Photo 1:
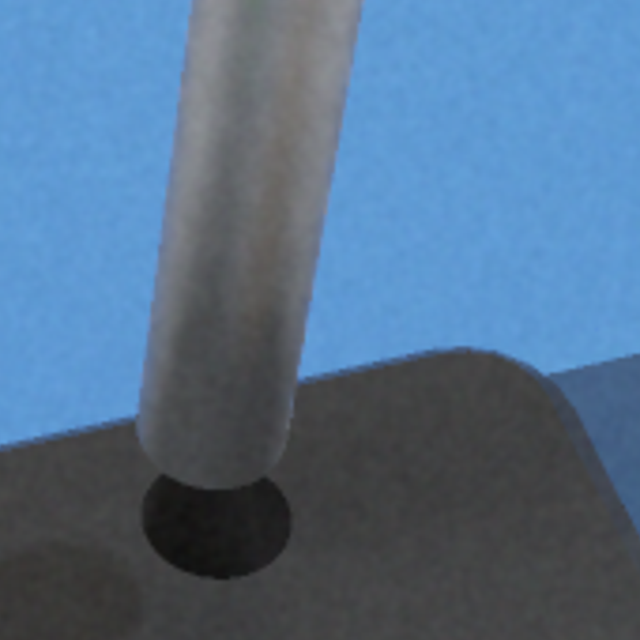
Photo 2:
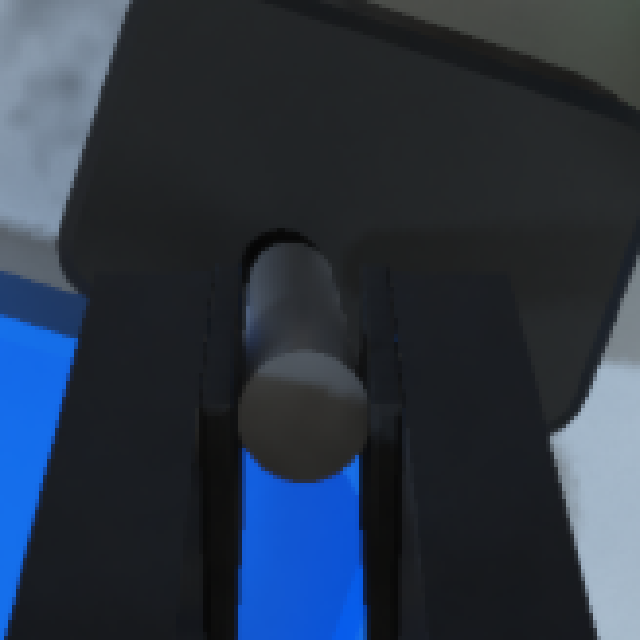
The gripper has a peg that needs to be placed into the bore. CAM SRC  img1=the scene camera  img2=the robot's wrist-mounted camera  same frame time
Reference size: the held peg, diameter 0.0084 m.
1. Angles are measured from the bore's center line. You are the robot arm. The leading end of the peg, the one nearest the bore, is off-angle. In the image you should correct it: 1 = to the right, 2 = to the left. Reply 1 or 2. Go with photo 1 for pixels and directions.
1

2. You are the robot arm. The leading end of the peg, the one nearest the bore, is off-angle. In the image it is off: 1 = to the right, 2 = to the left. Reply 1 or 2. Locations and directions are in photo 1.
2

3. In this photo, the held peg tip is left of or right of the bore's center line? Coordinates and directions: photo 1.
left

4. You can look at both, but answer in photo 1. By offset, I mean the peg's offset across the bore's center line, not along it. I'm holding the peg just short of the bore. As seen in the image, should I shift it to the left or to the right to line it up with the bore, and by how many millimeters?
To the right, 0.7 mm

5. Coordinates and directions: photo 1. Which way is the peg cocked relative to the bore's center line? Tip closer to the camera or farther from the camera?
farther

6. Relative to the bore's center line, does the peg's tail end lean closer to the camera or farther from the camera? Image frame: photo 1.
closer
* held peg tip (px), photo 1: [211, 426]
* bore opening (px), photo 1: [216, 518]
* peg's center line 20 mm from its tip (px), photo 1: [245, 208]
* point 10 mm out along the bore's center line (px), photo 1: [226, 407]
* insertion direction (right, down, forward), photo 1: [0.04, 0.71, 0.71]
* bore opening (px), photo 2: [281, 269]
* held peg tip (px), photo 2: [291, 285]
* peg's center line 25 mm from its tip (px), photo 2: [294, 316]
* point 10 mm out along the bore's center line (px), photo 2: [280, 287]
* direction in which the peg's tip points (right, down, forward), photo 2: [-0.02, -0.17, 0.99]
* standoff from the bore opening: 9.2 mm
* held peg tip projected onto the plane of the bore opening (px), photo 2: [291, 268]
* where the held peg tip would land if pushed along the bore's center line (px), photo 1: [202, 527]
